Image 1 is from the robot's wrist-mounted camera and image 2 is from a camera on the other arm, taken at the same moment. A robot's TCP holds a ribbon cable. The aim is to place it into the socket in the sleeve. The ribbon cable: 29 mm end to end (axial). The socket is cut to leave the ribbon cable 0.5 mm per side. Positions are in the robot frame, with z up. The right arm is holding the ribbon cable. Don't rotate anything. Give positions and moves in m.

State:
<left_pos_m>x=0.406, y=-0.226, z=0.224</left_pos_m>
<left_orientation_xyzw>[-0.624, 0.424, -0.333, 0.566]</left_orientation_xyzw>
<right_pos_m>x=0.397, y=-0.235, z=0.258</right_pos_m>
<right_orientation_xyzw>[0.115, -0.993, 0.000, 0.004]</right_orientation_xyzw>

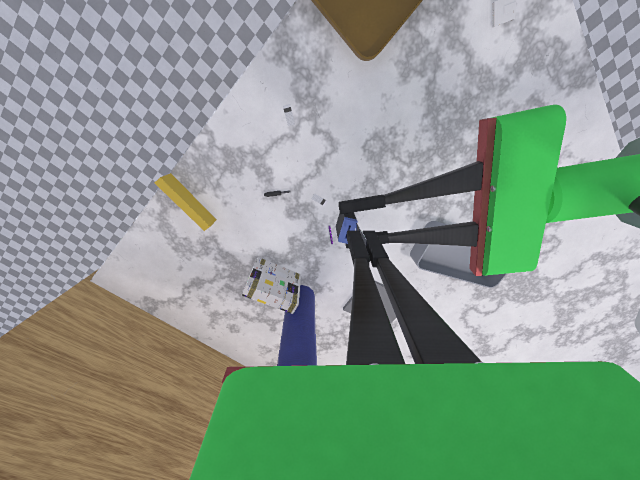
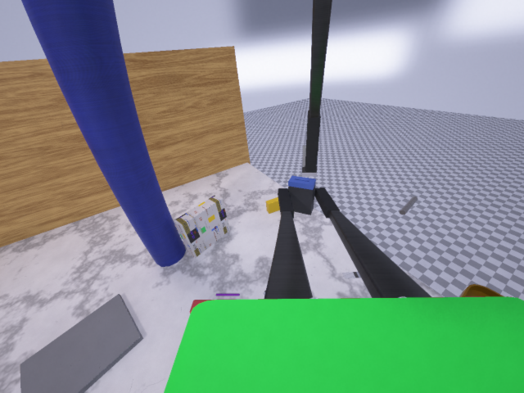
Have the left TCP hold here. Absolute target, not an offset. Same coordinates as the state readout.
x=0.406, y=-0.226, z=0.224
